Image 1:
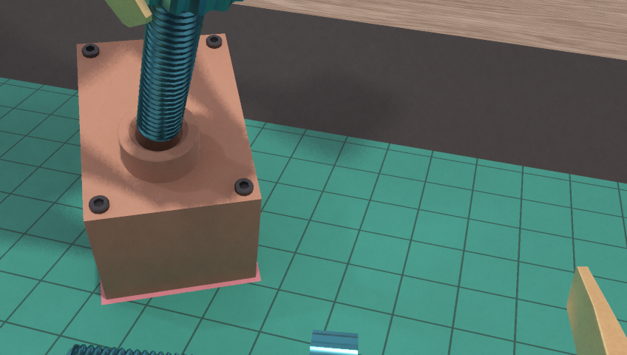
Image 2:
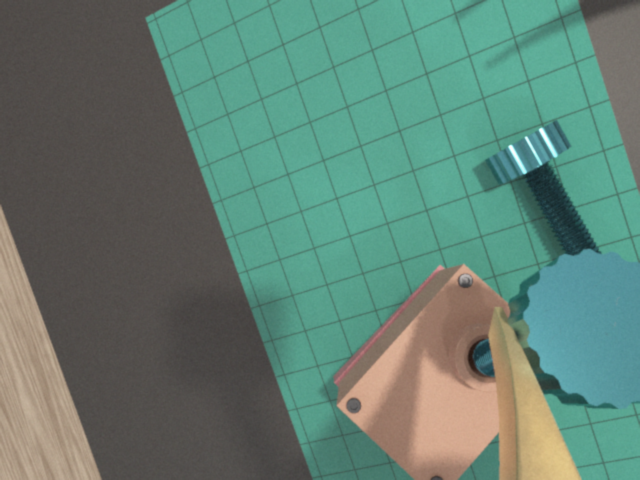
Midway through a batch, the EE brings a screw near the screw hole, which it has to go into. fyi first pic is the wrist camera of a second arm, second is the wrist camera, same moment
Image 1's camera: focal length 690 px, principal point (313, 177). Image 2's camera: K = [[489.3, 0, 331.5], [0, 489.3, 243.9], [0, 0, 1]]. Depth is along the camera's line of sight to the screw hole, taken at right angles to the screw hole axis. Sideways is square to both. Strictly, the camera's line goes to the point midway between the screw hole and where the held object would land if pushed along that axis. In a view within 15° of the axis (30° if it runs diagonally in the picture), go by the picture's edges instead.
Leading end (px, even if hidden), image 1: (158, 123)
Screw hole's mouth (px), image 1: (158, 129)
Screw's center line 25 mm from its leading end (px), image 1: (165, 81)
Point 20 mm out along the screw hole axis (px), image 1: (154, 90)
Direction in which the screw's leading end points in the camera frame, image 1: [-0.27, 0.47, 0.84]
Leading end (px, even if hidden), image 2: (491, 358)
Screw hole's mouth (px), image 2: (488, 358)
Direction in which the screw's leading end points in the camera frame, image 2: [0.02, 0.31, 0.95]
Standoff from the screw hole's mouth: 3.9 mm
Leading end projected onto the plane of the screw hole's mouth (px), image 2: (488, 356)
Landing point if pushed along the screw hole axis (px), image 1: (159, 131)
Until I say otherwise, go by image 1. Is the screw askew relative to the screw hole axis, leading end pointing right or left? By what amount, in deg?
7.8 degrees left
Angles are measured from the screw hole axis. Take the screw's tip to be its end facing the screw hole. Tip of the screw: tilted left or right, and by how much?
Left by 7.8°
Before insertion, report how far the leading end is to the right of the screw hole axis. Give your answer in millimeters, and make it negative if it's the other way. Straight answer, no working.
0.4
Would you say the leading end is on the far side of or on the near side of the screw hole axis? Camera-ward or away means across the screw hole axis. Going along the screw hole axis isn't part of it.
Near side
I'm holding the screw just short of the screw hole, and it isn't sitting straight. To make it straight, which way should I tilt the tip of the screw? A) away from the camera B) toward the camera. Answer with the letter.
B
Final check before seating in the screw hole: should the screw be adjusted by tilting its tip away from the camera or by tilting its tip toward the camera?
It should be adjusted by tilting its tip 9.5° toward the camera.
